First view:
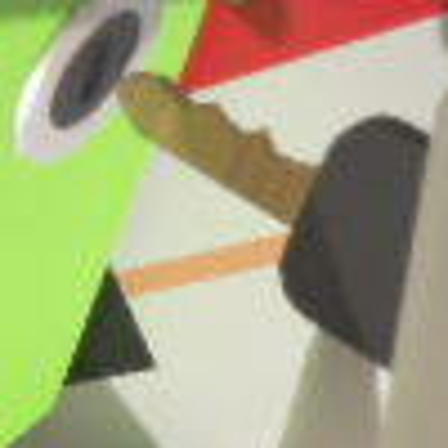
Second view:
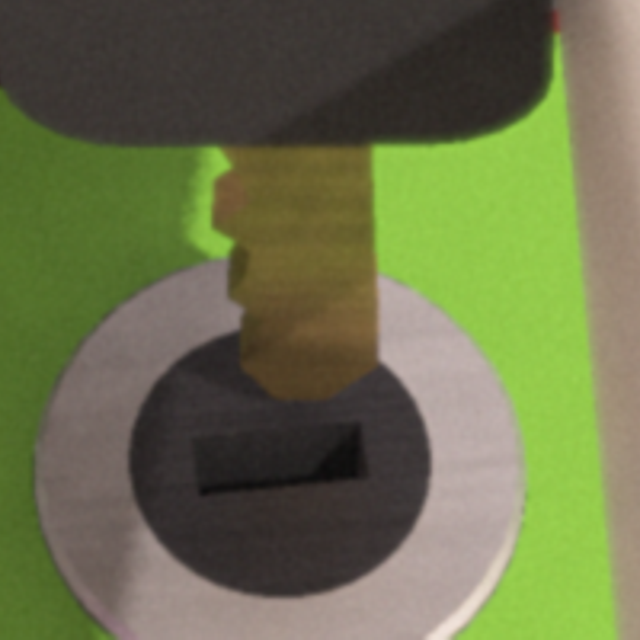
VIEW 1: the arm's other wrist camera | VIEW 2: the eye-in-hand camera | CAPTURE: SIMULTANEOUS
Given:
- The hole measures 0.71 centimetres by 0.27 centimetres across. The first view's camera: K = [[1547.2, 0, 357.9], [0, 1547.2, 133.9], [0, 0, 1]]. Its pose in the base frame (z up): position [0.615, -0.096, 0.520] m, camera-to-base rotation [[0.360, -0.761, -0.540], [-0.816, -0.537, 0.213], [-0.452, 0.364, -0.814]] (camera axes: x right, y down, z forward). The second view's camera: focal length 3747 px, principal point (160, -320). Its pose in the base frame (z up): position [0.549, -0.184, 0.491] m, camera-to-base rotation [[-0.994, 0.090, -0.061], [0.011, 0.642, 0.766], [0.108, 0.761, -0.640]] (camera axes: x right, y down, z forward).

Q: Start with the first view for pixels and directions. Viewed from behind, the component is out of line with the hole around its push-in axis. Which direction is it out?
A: Clockwise
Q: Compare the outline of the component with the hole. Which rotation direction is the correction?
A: Counterclockwise
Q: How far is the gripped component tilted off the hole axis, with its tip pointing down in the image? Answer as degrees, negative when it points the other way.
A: 3
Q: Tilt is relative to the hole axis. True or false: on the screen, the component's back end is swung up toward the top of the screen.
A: True
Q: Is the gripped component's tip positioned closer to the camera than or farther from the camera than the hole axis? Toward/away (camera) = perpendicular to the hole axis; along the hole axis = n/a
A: Farther
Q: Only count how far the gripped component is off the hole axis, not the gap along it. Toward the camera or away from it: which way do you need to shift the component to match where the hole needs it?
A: Toward
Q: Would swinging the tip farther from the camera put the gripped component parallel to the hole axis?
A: No
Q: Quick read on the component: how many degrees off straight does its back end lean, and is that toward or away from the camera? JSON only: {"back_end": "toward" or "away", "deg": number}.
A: {"back_end": "toward", "deg": 2}
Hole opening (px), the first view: (95, 70)
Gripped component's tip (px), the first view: (126, 83)
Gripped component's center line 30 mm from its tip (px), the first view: (407, 254)
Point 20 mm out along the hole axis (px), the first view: (278, 193)
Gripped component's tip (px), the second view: (302, 377)
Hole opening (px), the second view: (280, 458)
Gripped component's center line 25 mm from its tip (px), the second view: (275, 37)
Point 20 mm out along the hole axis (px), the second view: (287, 198)
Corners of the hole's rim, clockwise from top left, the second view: (191, 438), (360, 421), (369, 479), (198, 496)
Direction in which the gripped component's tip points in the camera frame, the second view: [0.07, 0.63, 0.77]
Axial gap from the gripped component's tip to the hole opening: 2.0 mm
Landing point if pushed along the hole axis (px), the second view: (301, 401)
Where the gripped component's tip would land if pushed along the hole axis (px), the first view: (108, 71)
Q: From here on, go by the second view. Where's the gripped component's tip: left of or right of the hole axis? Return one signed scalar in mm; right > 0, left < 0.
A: 0.8
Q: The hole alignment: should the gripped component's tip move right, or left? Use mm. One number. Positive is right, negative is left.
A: -0.8
